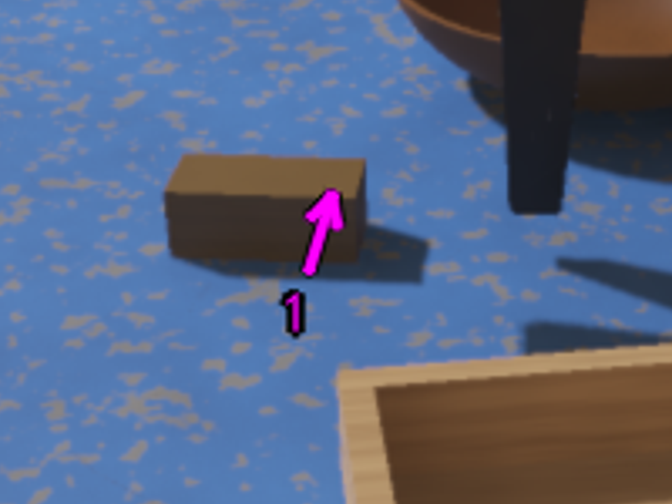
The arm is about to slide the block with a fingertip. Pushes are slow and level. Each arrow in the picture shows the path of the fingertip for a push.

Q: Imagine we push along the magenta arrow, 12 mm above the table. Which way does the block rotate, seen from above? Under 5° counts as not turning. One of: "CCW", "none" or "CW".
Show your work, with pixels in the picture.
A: The push goes from (309, 270) to (332, 195).
In the picture, it goes mostly up.
The center of mass is at (268, 207). Projected to the push's height, it's at (268, 200).
The push's line passes right of the center of mass.
Pushing up, right of the center of mass, turns it counterclockwise.
Answer: CCW
